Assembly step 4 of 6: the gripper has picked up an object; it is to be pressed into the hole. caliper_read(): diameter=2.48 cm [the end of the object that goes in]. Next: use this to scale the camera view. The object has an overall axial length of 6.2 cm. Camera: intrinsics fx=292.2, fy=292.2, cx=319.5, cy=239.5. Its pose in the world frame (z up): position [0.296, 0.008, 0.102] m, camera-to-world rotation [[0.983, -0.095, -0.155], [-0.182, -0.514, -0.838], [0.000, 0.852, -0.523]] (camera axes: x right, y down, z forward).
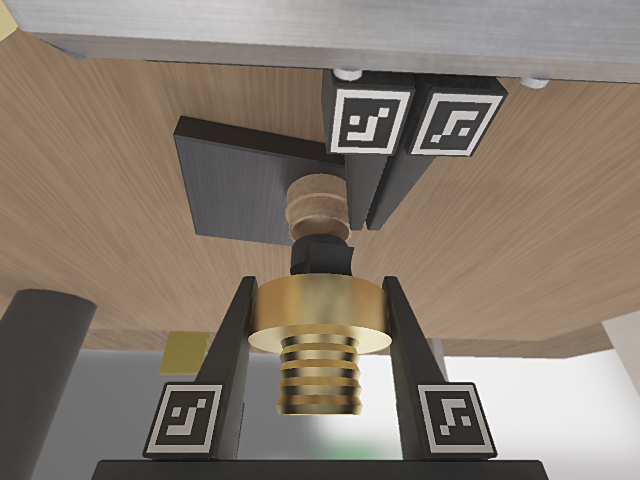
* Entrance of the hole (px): [320, 234]
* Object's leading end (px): [320, 248]
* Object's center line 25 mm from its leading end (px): [320, 304]
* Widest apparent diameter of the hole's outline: 58 px
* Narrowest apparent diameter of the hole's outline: 31 px
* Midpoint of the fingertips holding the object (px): [320, 281]
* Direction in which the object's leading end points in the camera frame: [0.01, -0.85, 0.52]
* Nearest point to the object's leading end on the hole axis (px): [320, 245]
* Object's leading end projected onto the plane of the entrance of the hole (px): [320, 236]

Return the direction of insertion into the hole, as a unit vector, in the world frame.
[0.00, 0.00, -1.00]

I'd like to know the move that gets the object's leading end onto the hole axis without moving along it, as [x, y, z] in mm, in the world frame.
[0.4, 2.2, 0.0]

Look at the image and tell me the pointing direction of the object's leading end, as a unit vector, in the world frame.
[0.01, 0.00, -1.00]

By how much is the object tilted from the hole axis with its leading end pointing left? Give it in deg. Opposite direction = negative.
0

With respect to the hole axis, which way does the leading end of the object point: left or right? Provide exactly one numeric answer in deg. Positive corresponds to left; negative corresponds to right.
0

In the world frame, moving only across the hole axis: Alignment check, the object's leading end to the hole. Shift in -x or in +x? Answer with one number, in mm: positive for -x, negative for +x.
0

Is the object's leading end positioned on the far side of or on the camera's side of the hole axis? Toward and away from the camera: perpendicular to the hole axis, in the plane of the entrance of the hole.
Far side

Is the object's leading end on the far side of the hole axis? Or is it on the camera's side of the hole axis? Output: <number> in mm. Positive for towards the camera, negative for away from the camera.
-2

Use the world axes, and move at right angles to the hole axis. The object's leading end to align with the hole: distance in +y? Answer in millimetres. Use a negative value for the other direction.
2
